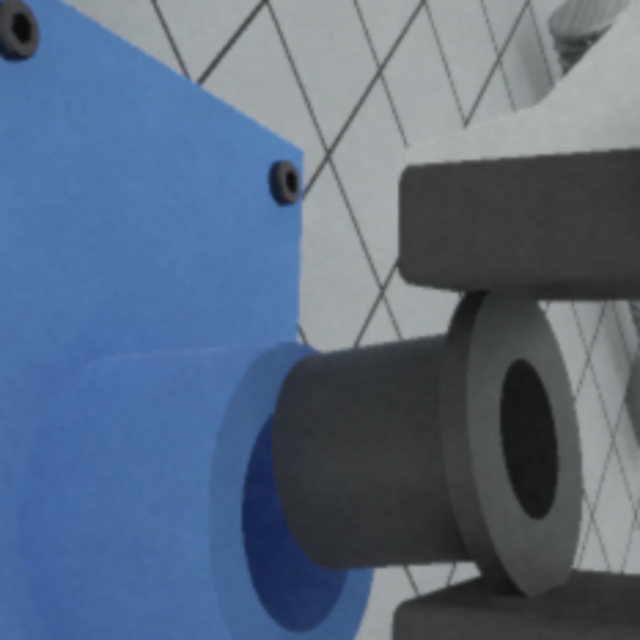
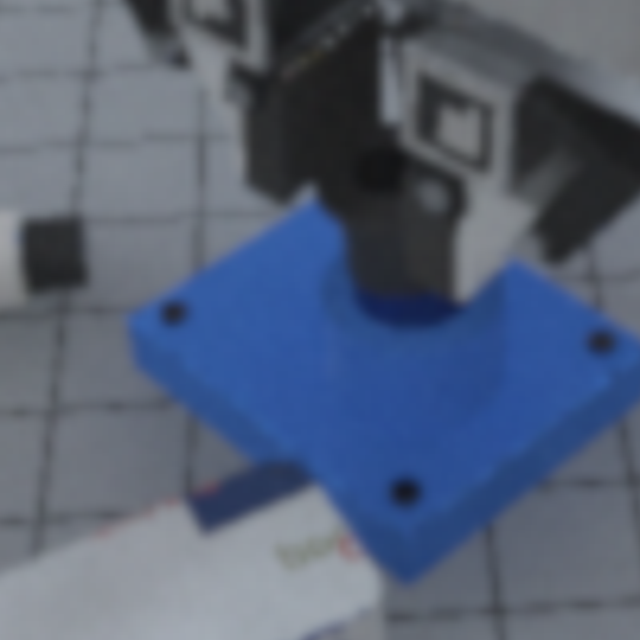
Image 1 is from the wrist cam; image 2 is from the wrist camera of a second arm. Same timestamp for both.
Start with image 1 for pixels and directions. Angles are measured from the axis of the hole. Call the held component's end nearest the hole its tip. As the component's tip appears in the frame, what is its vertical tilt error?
Tip tilted down
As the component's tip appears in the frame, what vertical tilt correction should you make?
Tip tilted up
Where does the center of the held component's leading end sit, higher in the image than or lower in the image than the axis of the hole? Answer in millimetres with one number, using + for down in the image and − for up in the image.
-4.2
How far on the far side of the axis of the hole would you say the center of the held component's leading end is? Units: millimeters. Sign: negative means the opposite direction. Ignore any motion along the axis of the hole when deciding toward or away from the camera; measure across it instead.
2.8
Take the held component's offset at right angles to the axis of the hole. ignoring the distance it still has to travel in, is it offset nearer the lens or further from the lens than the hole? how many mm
further from the lens, 2.8 mm
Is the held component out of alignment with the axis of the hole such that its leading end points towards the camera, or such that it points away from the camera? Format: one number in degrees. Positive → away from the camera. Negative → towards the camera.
0
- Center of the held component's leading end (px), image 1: [328, 461]
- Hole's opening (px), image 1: [302, 515]
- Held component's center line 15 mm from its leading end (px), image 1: [506, 441]
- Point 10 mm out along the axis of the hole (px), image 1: [420, 515]
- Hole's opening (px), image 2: [413, 286]
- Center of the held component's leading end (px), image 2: [403, 260]
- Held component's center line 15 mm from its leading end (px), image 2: [393, 180]
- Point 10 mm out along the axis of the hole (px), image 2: [410, 235]
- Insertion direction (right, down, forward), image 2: [0.05, 0.78, 0.63]
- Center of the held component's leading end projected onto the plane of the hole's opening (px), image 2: [404, 264]
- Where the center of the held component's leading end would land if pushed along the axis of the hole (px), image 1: [319, 461]
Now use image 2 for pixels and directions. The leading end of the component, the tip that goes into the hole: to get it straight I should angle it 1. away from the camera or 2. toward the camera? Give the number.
1
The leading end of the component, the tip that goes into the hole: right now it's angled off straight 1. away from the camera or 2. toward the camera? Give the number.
2
